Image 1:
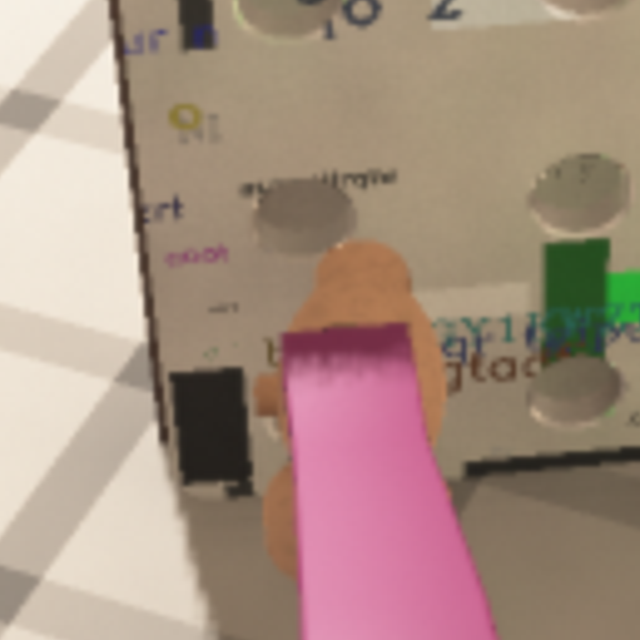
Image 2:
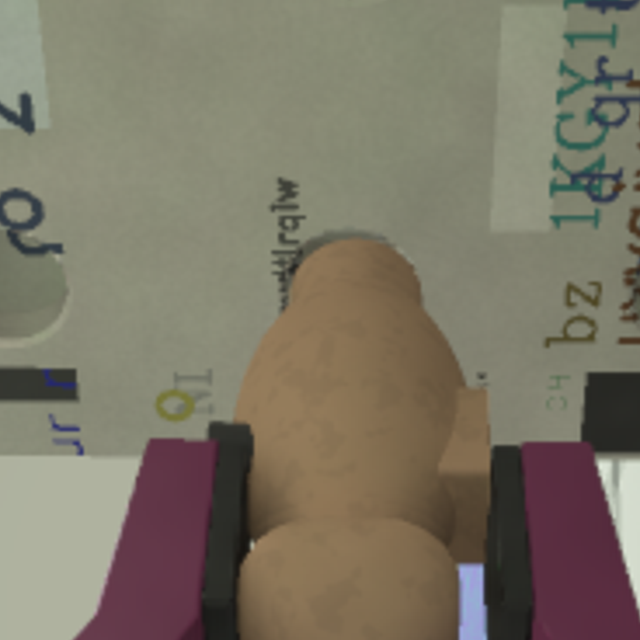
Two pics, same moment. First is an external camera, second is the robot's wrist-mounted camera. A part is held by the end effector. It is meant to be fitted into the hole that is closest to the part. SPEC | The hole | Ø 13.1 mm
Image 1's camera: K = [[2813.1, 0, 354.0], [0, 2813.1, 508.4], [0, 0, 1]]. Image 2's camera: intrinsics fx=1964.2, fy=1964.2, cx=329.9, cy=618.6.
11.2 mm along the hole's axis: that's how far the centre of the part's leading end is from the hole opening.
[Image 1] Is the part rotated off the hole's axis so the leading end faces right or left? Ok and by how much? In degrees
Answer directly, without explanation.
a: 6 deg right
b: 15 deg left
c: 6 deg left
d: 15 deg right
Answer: a

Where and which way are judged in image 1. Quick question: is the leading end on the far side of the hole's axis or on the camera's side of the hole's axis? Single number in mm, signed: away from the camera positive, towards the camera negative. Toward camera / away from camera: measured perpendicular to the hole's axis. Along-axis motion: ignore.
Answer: 1.2
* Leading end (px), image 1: [362, 275]
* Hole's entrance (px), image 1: [303, 220]
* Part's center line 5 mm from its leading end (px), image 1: [362, 300]
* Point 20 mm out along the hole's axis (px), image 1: [315, 319]
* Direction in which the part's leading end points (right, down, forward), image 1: [0.01, -0.71, 0.71]
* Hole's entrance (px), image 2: [349, 290]
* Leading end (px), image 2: [356, 290]
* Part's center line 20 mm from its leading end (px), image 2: [353, 428]
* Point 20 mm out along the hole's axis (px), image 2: [346, 402]
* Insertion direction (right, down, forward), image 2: [0.02, -0.65, 0.76]
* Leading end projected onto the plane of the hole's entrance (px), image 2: [357, 231]
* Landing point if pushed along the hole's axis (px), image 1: [355, 221]
